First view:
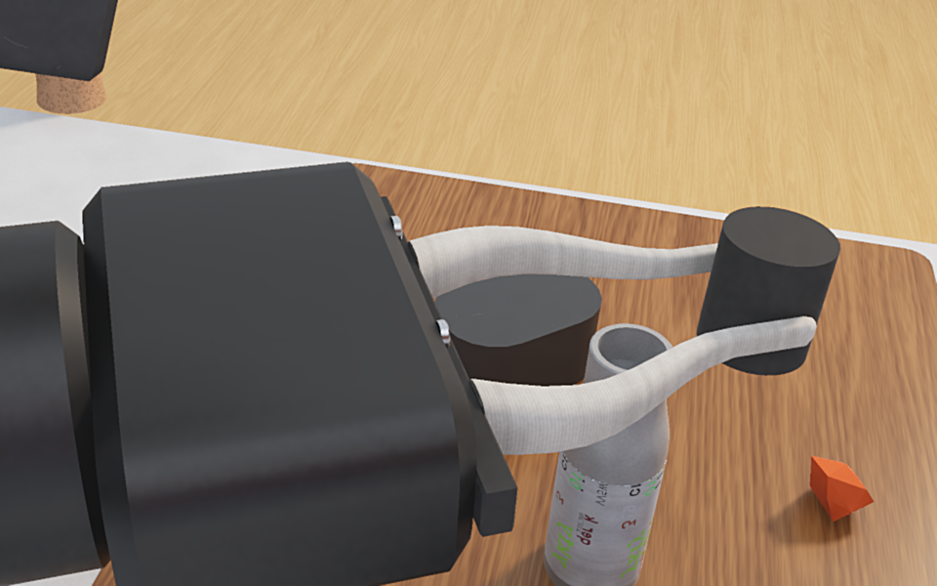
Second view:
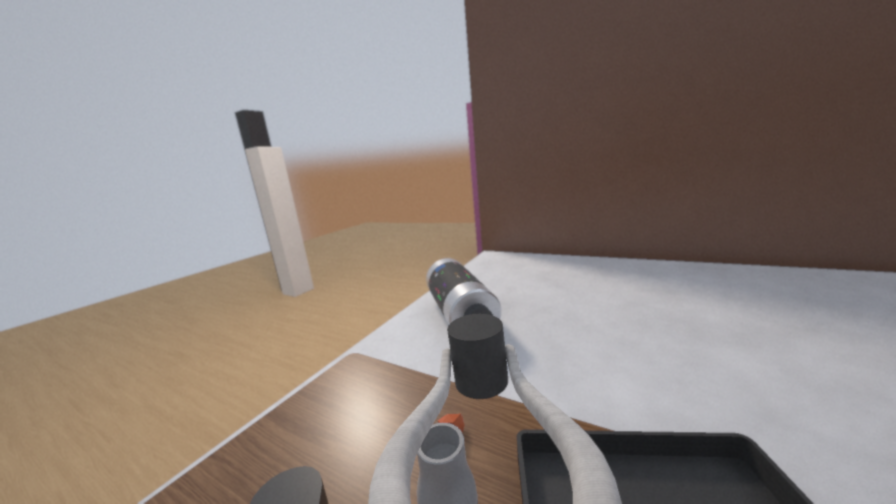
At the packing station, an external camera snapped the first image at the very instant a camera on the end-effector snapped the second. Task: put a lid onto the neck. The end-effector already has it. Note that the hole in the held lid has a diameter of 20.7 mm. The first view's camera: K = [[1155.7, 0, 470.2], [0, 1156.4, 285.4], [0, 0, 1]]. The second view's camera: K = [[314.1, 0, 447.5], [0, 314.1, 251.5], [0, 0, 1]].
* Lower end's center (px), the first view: (751, 342)
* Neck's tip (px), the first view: (632, 348)
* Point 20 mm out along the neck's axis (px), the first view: (646, 278)
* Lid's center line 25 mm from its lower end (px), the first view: (778, 243)
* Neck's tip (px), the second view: (439, 441)
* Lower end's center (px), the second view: (481, 381)
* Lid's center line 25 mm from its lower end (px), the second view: (475, 330)
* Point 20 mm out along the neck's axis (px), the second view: (434, 400)
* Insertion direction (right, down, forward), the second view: [0.10, 0.96, 0.27]
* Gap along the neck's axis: 14 mm
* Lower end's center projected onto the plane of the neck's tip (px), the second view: (483, 406)
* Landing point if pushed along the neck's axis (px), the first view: (738, 391)
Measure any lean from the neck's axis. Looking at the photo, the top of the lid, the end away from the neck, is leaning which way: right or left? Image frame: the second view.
left
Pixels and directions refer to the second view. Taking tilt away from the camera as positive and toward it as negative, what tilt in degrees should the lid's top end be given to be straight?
-2°
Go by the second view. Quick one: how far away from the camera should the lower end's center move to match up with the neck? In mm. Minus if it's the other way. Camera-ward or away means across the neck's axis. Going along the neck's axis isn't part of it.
-16
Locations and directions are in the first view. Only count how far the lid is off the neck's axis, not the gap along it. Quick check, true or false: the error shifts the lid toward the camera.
True
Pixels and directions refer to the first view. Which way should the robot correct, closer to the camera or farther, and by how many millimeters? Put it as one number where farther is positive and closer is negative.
+6 mm
